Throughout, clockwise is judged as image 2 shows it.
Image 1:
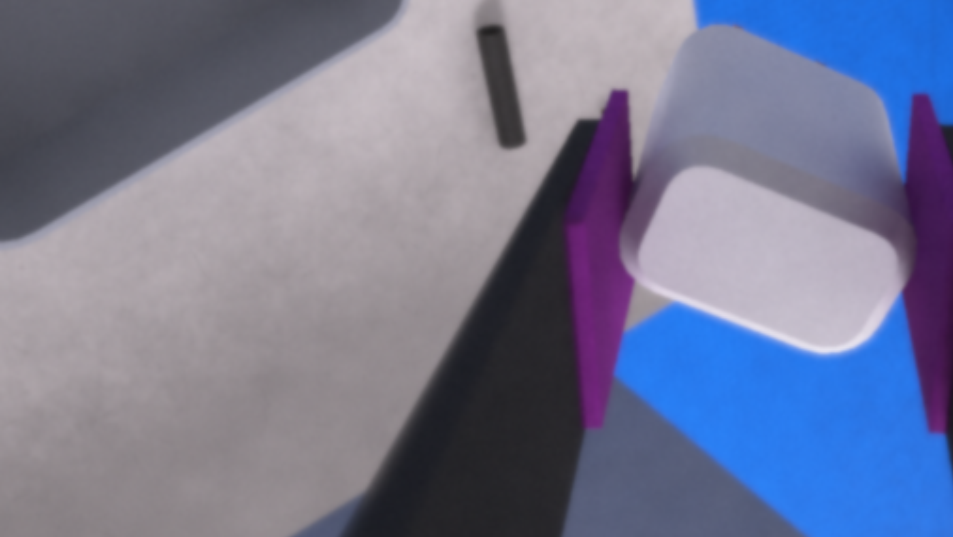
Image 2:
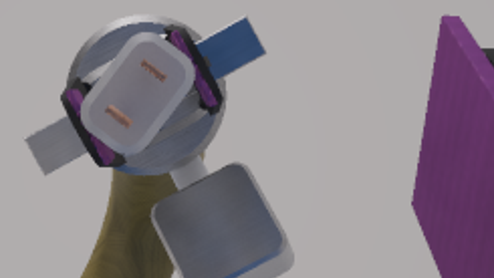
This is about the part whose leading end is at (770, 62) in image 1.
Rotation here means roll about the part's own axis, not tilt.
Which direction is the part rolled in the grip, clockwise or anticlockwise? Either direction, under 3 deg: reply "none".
anticlockwise
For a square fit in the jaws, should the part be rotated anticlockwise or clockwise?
clockwise
